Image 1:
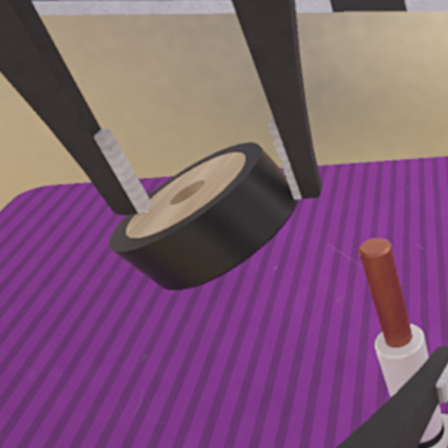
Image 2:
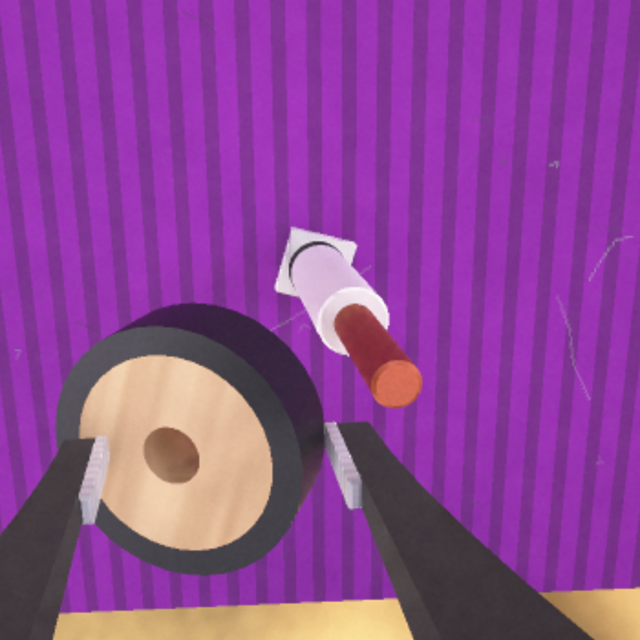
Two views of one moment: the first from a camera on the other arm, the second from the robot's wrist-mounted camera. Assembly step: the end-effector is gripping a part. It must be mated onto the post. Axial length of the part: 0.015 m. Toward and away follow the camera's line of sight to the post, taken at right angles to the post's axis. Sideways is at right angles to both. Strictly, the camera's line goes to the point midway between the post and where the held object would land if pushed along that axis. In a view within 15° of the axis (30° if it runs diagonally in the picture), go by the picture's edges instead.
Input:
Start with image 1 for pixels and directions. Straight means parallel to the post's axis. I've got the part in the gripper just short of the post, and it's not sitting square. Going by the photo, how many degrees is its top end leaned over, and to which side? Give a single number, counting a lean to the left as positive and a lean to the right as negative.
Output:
21°

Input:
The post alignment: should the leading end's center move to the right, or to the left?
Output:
right

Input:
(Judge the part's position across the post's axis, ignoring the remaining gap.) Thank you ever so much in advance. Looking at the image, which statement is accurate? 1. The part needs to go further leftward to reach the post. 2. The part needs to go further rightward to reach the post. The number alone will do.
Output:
2

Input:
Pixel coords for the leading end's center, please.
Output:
(232, 233)

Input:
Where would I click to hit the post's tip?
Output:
(374, 245)

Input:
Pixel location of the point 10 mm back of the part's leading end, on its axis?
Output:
(202, 206)

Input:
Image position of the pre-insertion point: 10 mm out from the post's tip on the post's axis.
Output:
(366, 217)

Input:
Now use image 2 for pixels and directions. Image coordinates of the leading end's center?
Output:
(206, 419)

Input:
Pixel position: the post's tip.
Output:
(397, 386)

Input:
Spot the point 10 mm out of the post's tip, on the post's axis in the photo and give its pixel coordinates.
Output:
(412, 407)

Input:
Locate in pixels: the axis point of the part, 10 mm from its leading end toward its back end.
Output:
(183, 443)

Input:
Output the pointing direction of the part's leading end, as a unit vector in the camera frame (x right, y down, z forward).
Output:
[0.39, -0.28, 0.87]

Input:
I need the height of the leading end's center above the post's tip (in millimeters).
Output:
9.3 mm

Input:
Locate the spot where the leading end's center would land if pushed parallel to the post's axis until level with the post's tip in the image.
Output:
(205, 399)

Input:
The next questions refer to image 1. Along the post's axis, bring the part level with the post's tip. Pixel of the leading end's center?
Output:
(245, 260)
